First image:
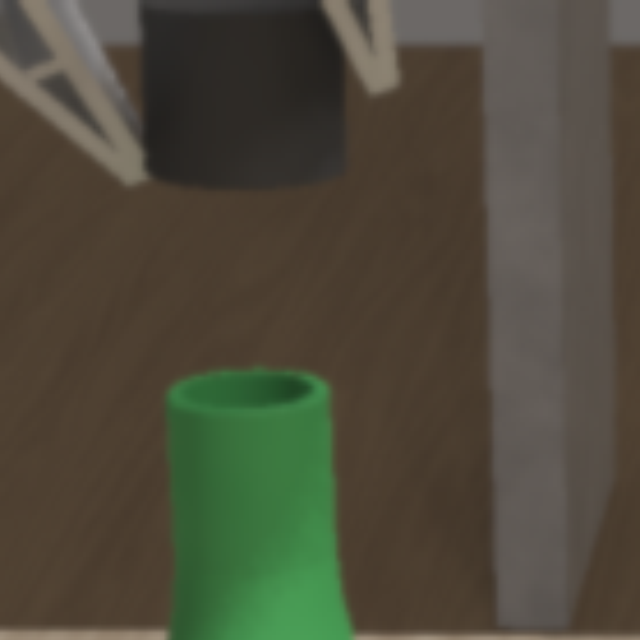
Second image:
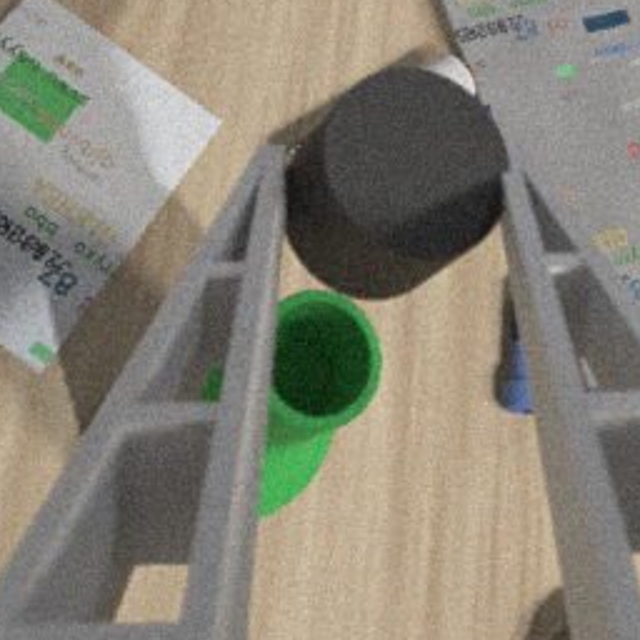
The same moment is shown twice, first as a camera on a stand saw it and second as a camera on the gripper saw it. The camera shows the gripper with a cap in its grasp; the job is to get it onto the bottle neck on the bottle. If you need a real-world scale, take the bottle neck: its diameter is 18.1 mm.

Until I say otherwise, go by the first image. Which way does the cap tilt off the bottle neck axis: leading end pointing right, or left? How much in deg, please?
1 deg left
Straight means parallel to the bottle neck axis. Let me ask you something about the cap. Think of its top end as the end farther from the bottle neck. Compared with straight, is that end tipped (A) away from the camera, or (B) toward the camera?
A
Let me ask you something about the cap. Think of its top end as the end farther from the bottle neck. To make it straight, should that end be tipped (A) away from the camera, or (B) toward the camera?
B
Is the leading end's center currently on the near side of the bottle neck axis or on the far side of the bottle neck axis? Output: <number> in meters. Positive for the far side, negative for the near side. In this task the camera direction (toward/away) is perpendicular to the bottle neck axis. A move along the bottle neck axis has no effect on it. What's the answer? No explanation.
0.0146
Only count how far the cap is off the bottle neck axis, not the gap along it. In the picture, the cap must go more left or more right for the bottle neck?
More left
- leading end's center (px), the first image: (245, 172)
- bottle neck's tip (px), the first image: (247, 390)
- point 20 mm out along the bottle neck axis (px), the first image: (238, 209)
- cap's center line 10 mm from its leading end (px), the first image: (243, 80)
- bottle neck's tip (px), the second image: (318, 358)
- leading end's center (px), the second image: (366, 209)
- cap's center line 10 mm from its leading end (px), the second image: (393, 184)
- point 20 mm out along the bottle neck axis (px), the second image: (363, 331)
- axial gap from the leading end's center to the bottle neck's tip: 0.0208 m
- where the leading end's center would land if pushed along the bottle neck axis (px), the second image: (321, 248)
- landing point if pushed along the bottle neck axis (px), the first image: (254, 356)
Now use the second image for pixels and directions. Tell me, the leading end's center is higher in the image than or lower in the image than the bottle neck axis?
higher
